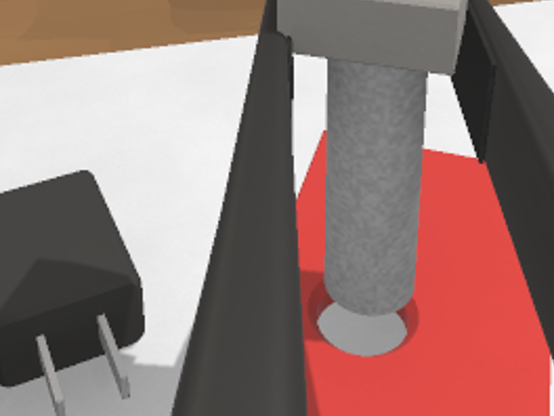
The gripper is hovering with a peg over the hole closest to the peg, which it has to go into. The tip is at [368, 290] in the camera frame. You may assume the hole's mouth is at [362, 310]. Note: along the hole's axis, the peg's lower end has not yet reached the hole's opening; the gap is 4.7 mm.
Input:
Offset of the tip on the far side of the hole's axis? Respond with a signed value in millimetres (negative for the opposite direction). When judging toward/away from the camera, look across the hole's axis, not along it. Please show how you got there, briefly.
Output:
Tip at [368, 290], hole at [362, 310]
Gap along the axis ≈ 4.7 mm
Pushed straight in, it lands at [367, 309]
Its miss has a component of 2.3 px farther from the camera
Scale that way ≈ 4.25 px/mm
Offset = 2.3 / 4.25 = 0.5 mm
=> 0.5

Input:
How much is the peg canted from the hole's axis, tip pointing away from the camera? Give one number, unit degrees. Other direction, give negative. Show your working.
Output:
If it were straight, the peg would be seen about 44° from end-on
It's seen about 46° from end-on
Its back end leans 46 - 44 = 2° farther from the camera, so its tip points closer to the camera
=> -2
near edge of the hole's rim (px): [360, 348]
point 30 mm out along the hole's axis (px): [370, 181]
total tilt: 2°
